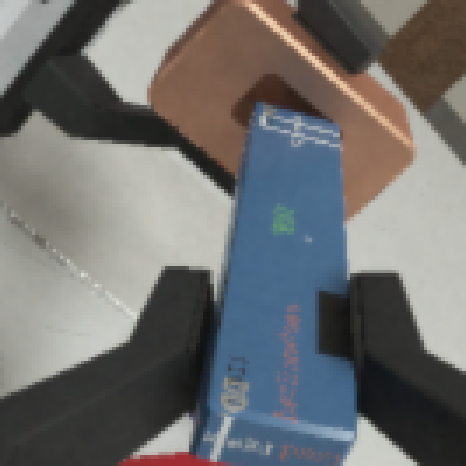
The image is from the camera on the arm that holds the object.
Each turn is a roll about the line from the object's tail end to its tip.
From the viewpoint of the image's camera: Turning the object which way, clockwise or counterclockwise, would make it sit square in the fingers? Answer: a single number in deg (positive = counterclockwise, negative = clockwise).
+16
